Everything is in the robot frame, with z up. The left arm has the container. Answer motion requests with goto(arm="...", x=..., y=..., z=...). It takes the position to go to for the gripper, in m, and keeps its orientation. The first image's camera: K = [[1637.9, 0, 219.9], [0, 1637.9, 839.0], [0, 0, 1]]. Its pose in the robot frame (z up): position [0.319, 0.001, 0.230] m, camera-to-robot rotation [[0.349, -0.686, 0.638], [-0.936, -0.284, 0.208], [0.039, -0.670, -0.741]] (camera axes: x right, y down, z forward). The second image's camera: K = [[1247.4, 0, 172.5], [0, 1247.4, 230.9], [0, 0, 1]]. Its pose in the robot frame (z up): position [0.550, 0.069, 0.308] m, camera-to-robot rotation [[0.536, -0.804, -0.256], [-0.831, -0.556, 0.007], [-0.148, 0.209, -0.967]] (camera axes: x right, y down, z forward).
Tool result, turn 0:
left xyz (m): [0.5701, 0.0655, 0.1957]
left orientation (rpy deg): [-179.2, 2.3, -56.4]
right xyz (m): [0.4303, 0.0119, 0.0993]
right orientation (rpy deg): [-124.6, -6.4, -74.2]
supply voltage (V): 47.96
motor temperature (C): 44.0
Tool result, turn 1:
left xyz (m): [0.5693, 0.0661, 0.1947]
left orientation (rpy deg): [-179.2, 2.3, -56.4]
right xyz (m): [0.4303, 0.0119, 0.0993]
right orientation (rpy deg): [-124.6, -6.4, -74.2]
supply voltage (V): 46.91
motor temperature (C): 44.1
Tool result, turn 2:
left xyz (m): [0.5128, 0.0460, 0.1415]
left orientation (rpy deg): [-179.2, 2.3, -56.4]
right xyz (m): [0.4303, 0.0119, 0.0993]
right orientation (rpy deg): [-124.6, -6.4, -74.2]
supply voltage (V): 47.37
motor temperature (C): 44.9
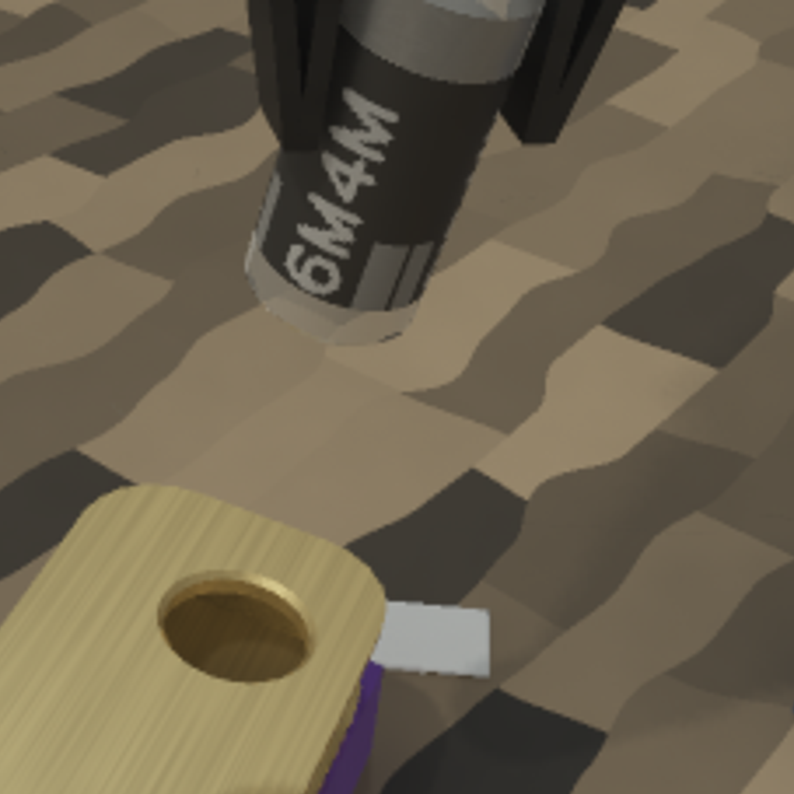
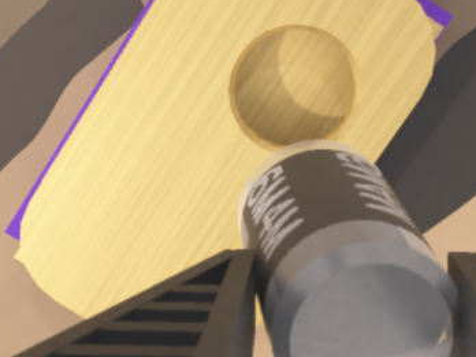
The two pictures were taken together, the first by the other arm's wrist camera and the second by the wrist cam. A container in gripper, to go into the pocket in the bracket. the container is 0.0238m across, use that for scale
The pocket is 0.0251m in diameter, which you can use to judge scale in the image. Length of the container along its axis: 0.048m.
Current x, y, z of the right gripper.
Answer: [0.4303, 0.0119, 0.0993]
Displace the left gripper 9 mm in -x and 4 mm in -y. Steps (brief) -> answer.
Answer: Now at [0.5128, 0.0460, 0.1415]
Move by [-0.0090, -0.0040, 0.0000]
x: 0.5128 - 0.0090 = 0.5038
y: 0.0460 - 0.0040 = 0.0420
z: 0.1415 + 0.0000 = 0.1415
=> goto(arm="left", x=0.5038, y=0.0420, z=0.1415)
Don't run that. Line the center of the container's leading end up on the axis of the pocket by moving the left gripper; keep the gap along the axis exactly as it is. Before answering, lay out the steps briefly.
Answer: Now at [0.5128, 0.0460, 0.1415]
Move by [0.0063, 0.0030, 0.0004]
x: 0.5128 + 0.0063 = 0.5191
y: 0.0460 + 0.0030 = 0.0490
z: 0.1415 + 0.0004 = 0.1419
=> goto(arm="left", x=0.5191, y=0.0490, z=0.1419)
